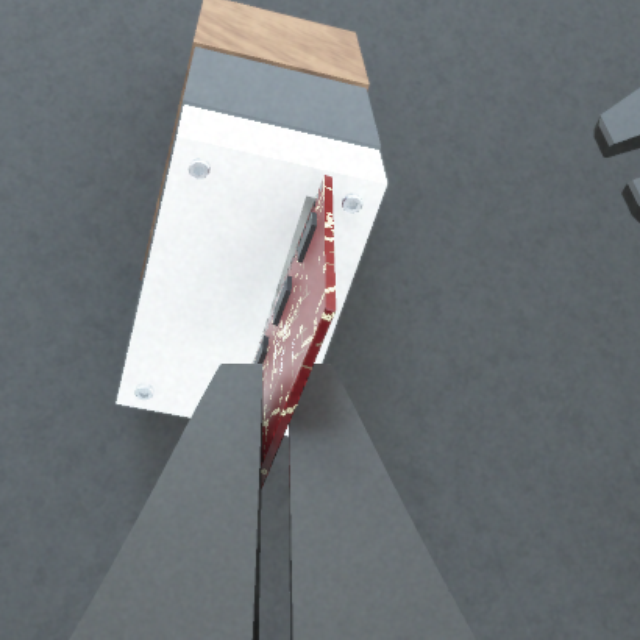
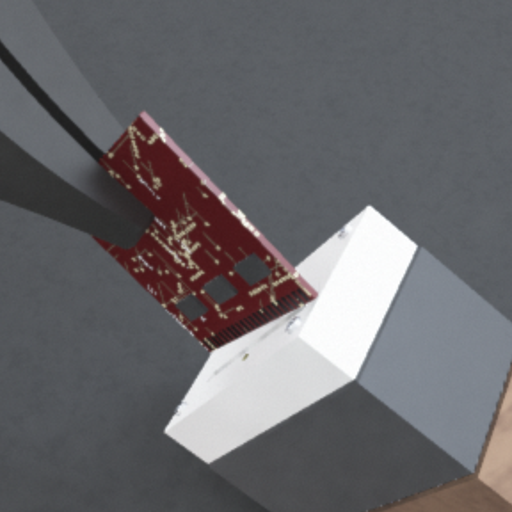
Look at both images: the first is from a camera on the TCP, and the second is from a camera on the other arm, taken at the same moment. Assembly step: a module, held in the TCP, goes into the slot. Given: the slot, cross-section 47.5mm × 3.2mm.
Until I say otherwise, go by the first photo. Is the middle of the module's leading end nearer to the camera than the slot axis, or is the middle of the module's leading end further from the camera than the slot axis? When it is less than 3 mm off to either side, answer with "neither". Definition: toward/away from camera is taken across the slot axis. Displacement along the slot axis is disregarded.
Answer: Nearer

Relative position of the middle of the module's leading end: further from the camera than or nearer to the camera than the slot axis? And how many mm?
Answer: Nearer, 6.4 mm

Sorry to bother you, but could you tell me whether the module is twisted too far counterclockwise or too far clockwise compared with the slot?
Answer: Clockwise

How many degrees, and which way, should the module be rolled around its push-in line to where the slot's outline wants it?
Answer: 4° counterclockwise.

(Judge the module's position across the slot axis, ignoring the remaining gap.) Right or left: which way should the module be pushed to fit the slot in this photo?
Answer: It should be pushed to the left.

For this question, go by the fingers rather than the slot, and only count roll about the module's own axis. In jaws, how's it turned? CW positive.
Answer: +19°

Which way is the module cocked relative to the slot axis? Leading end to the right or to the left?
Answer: Right

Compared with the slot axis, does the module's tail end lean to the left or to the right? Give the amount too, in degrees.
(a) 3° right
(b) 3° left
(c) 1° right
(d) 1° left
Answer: b

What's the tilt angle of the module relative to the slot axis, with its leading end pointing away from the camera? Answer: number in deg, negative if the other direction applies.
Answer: 7

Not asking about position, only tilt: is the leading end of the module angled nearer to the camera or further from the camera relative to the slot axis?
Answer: Further
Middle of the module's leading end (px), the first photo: [289, 274]
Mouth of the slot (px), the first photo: [283, 293]
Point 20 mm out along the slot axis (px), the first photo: [284, 357]
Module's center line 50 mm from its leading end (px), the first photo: [277, 434]
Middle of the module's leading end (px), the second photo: [260, 326]
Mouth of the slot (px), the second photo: [253, 344]
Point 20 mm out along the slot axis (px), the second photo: [186, 292]
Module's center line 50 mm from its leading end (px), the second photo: [99, 165]
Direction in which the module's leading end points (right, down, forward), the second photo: [0.68, 0.68, 0.25]
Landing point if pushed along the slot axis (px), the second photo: [268, 332]
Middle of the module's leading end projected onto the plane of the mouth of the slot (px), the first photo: [289, 268]

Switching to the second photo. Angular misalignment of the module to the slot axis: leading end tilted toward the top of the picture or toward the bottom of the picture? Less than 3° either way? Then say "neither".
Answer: Down

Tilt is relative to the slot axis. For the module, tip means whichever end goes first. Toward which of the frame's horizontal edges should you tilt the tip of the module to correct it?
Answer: Toward the top edge

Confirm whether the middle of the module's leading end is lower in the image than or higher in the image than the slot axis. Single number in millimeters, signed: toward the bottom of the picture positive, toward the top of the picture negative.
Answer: -4.1

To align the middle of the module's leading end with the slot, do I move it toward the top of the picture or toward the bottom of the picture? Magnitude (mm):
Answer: Down, 4.1 mm
